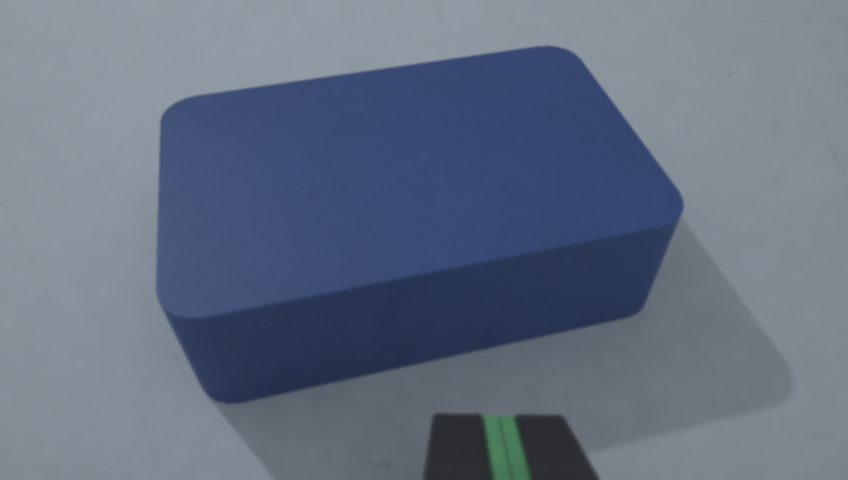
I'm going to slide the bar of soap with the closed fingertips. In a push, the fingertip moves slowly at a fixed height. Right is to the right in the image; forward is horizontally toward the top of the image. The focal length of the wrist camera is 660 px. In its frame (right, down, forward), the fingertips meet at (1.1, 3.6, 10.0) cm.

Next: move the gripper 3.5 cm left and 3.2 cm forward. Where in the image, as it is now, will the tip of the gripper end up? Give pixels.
(293, 304)

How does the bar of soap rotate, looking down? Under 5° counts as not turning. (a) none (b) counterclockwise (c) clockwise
c

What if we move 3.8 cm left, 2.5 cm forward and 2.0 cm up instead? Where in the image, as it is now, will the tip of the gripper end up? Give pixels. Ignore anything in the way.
(247, 269)
